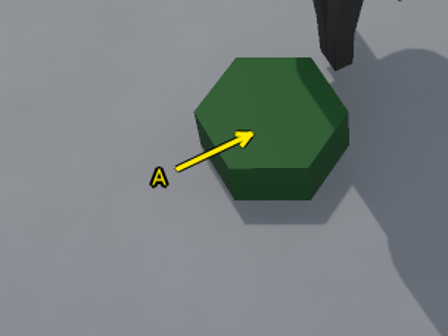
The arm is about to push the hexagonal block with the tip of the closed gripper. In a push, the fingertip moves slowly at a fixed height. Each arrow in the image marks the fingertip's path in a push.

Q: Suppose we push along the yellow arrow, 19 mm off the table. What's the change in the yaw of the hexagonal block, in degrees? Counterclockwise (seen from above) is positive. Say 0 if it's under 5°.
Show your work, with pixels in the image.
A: The push goes from [177, 168] to [250, 134].
In the image, it goes mostly right.
The center of mass is at [273, 128]. Projected to the push's height, it's at [272, 121].
The push's line passes through the center of mass.
Pushing right, through the center of mass, slides it with almost no turn.
Answer: 0
